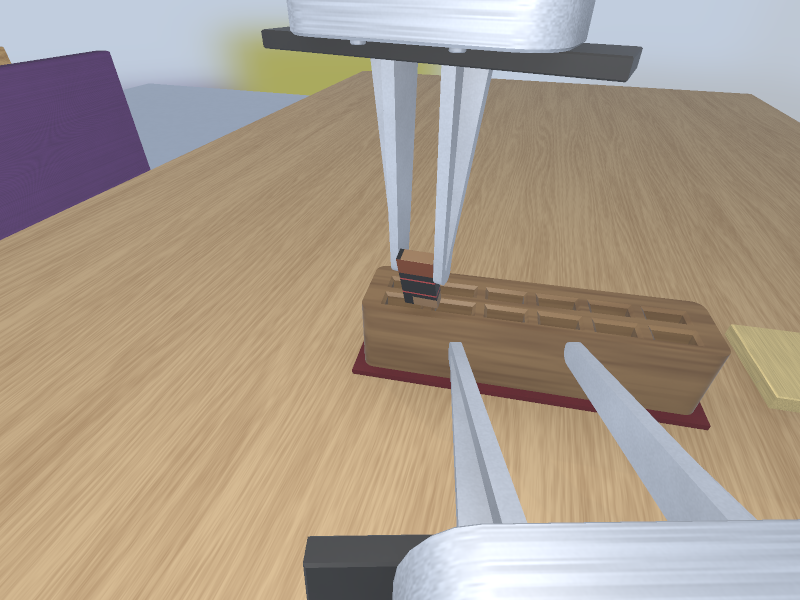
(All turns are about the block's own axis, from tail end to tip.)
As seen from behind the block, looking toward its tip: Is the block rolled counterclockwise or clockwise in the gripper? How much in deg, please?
Counterclockwise, 10°
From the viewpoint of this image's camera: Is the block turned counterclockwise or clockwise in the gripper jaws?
Counterclockwise
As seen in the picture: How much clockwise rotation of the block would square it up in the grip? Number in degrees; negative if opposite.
10
